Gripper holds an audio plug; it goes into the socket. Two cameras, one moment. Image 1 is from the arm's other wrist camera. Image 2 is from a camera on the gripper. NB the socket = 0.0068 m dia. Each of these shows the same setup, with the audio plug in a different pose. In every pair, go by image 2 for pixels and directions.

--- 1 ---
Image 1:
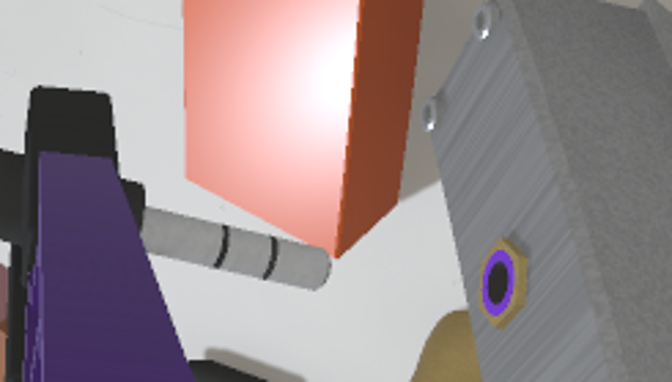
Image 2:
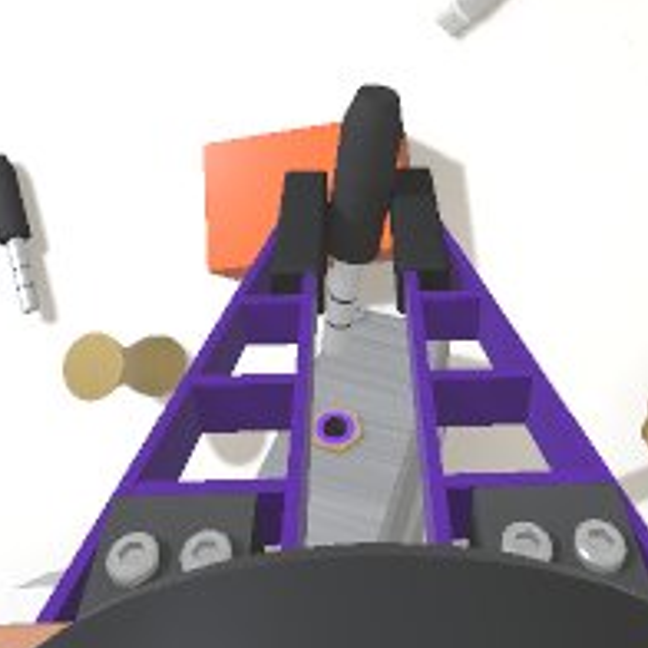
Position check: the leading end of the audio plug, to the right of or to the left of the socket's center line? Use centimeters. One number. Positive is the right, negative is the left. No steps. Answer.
0.0
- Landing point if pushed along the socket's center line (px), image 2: (334, 432)
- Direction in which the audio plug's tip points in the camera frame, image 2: [-0.15, 0.85, 0.51]

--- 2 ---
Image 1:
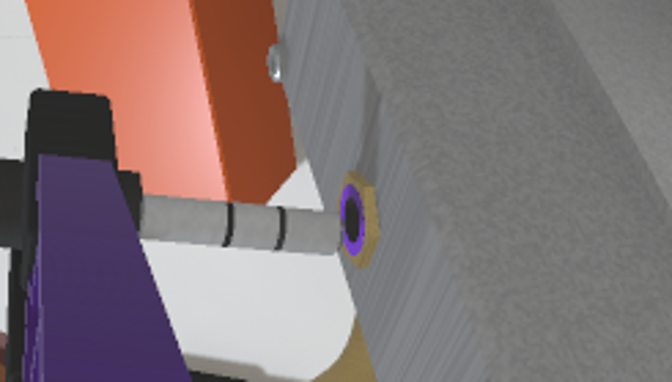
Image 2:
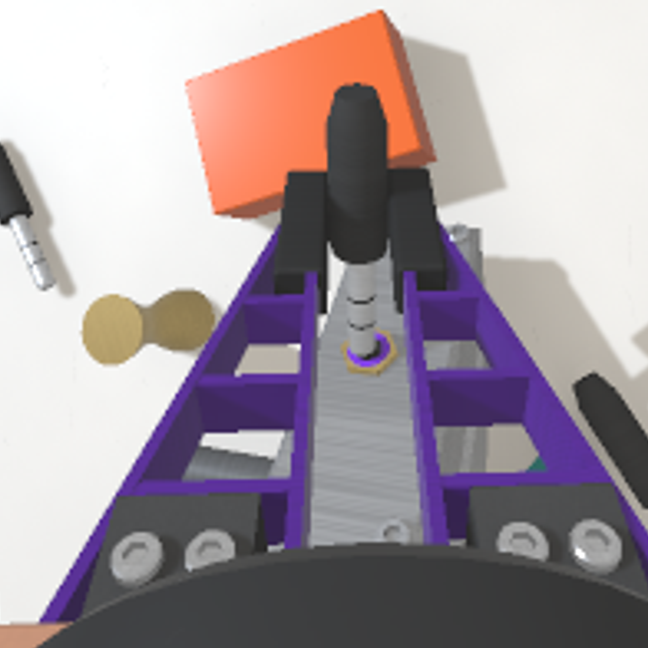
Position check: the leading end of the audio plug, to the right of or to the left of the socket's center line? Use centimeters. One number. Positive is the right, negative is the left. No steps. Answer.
-0.1
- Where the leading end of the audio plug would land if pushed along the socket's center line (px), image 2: (363, 354)
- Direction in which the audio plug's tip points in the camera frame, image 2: [0.02, 0.85, 0.52]

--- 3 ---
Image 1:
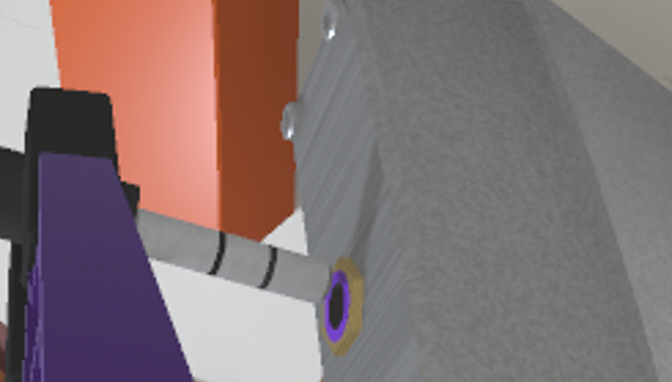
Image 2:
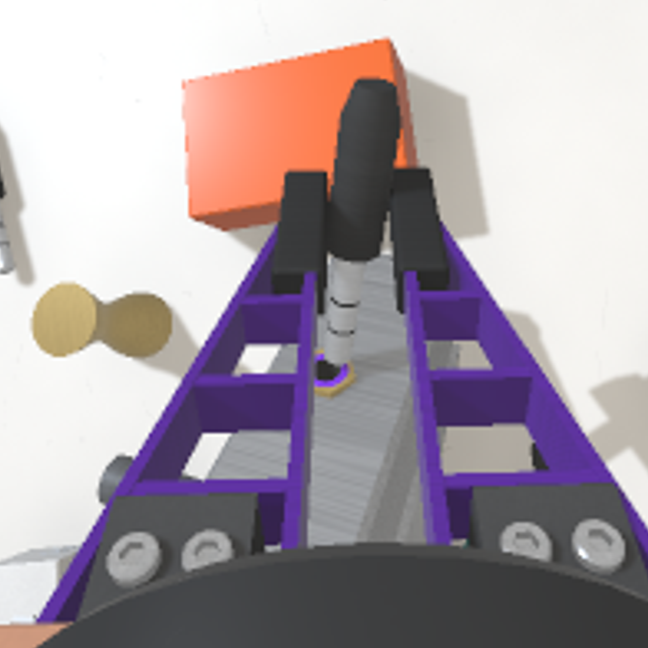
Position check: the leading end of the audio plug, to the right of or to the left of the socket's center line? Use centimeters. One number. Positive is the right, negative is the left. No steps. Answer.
0.3
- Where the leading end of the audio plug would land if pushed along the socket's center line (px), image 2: (337, 364)
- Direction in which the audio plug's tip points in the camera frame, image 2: [-0.13, 0.90, 0.42]
